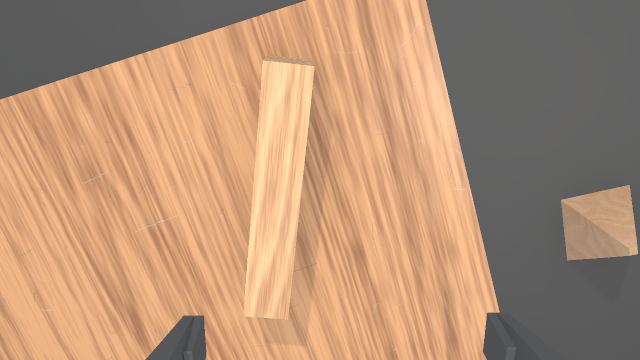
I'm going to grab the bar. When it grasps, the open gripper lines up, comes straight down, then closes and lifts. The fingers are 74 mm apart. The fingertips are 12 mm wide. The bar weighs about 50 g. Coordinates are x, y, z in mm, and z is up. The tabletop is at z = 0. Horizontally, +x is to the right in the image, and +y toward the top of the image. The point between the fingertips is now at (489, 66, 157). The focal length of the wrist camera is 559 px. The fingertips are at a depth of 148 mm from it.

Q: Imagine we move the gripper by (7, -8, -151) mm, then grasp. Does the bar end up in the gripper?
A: No.

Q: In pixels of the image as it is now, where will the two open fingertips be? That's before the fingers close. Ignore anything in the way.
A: (270, 184) and (410, 183)

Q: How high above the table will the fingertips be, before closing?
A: 6 mm

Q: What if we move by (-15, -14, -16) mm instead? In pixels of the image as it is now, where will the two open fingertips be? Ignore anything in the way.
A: (166, 347) and (414, 344)

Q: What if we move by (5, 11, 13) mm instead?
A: (212, 325) and (524, 322)
